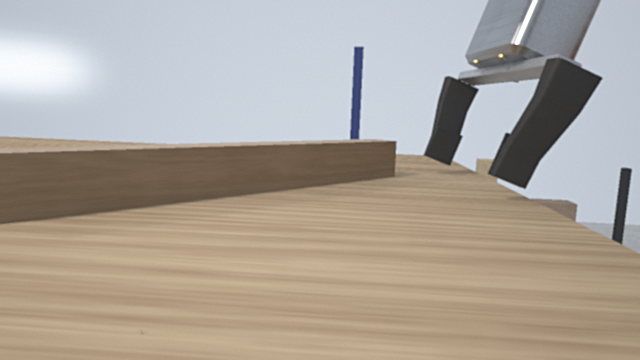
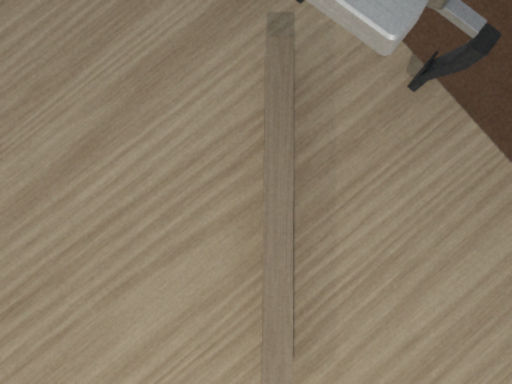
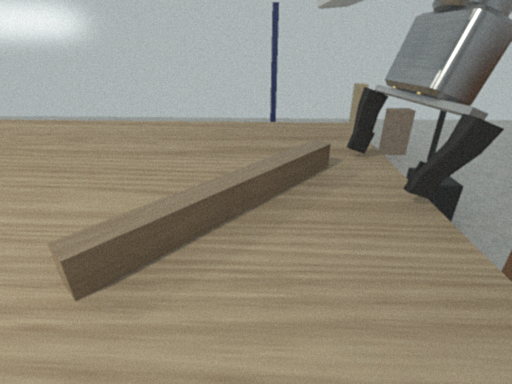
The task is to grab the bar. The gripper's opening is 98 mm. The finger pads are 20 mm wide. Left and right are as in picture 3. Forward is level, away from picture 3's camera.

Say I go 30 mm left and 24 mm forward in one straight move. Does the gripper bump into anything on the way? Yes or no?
No
